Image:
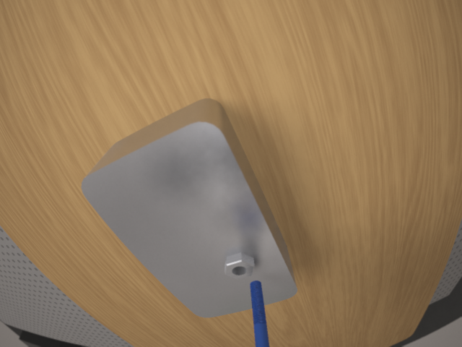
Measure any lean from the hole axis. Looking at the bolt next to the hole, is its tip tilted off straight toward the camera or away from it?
Its tip is tilted off away from the camera.
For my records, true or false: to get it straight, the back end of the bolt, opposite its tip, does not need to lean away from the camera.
False
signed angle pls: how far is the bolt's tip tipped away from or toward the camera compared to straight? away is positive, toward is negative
+2°
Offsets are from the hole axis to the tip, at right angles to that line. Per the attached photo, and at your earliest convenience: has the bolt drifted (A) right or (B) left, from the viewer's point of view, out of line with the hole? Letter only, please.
A
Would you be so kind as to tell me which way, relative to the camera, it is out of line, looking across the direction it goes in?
Away from the camera
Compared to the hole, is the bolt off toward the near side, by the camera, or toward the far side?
Toward the far side, 8 mm.
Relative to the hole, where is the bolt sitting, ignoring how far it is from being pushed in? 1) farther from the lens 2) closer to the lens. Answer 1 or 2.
1
